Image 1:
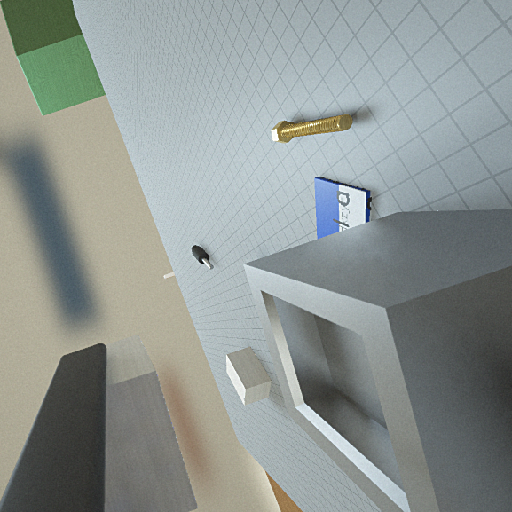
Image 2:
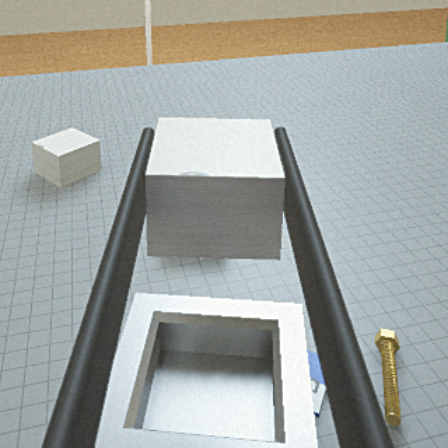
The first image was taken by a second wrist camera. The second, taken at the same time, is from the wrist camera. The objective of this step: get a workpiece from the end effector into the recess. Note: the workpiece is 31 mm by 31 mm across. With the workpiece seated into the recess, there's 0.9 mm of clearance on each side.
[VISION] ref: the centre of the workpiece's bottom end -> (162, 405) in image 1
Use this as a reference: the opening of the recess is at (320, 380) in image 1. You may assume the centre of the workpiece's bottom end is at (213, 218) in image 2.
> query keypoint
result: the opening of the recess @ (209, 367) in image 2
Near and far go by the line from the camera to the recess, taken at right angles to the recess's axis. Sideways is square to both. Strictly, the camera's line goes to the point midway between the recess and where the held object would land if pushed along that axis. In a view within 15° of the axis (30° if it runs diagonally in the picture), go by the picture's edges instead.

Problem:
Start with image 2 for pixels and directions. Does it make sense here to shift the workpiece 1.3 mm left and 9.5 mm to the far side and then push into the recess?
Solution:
No. That move goes the wrong way. Swing the workpiece's rear end 2° to the far side, pivoting on its leading end. Turn it 5° clockwise, as seen from its rear end. Move the workpiece 1.3 mm left and 9.5 mm to the near side. Then slide it straight in.
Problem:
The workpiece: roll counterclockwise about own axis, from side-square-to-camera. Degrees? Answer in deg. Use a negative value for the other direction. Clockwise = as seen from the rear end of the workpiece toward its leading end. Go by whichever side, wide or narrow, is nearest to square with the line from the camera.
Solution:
1
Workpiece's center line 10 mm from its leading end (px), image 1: (126, 417)
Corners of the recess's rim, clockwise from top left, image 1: (265, 298), (355, 340), (400, 501), (297, 405)
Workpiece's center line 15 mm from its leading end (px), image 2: (214, 166)
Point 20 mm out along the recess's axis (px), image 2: (209, 300)
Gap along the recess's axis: 36.6 mm
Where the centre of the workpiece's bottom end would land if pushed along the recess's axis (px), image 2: (214, 338)
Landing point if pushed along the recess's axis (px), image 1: (295, 361)
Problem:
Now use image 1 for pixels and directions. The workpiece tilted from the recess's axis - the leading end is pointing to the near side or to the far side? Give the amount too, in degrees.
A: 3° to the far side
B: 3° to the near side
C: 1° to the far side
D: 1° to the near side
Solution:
A
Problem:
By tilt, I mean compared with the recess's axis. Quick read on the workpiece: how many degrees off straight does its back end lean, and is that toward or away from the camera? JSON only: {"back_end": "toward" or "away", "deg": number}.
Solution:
{"back_end": "toward", "deg": 3}
